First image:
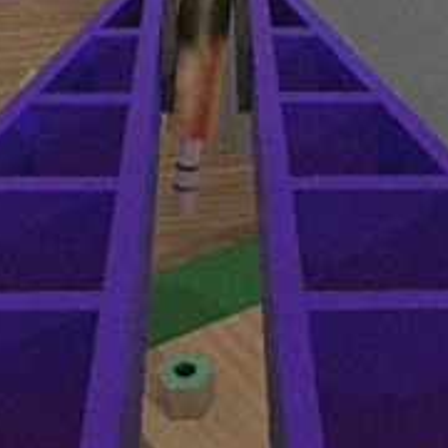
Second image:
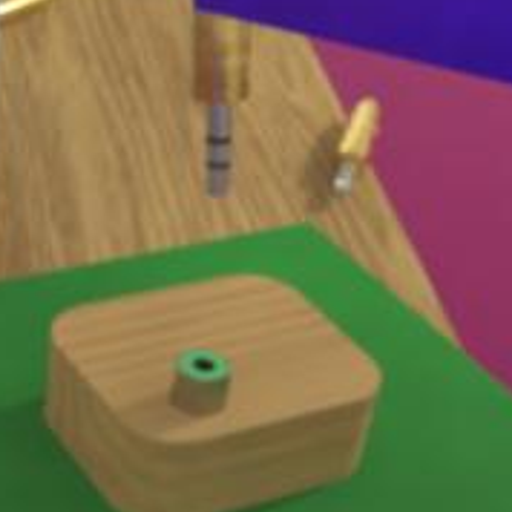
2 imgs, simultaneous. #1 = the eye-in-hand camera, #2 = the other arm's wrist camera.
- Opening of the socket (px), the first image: (185, 370)
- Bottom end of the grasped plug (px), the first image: (181, 212)
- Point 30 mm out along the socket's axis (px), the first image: (182, 214)
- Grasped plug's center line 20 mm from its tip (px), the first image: (195, 92)
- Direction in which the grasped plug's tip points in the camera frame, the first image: [-0.11, 0.95, 0.27]
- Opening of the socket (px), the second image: (203, 365)
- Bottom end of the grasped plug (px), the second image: (217, 194)
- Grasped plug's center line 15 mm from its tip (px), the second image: (219, 88)
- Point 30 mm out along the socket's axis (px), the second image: (233, 189)
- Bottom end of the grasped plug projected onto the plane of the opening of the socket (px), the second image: (190, 364)
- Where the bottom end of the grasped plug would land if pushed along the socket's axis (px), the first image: (184, 361)

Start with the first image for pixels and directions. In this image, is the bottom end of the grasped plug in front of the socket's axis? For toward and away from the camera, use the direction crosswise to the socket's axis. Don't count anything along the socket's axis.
No

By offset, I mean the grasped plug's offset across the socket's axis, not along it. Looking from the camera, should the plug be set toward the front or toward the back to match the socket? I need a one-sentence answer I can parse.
It should be set toward the front.

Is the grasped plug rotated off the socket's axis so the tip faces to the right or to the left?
Left

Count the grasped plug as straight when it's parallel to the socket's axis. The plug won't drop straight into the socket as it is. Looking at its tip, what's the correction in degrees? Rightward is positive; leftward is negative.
+7°

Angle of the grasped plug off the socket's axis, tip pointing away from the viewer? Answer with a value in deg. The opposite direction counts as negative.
-7

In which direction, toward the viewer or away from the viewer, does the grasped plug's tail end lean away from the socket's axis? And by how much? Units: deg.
7 deg away

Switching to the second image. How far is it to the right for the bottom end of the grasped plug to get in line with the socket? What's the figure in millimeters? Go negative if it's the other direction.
2.1
